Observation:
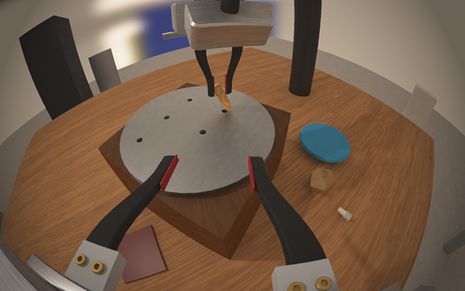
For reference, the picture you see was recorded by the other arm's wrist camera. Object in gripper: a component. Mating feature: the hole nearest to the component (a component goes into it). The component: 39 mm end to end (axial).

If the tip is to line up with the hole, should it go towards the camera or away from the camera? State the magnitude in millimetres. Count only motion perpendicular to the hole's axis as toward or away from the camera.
Can't tell exactly from this view: probably between 8.0 mm towards and 3.0 mm away. A closer look or another angle would help.

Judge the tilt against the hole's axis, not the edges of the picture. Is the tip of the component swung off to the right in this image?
Yes.

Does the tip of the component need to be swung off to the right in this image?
No.

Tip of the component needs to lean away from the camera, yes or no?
Yes

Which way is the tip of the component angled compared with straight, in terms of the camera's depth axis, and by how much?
Toward the camera, 6.9°
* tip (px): (229, 109)
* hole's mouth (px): (224, 110)
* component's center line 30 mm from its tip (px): (219, 91)
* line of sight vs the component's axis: 65.8 degrees
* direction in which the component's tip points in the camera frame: [0.44, 0.69, 0.57]
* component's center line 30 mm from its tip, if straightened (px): (229, 90)
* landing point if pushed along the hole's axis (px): (229, 111)
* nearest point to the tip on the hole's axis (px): (224, 109)
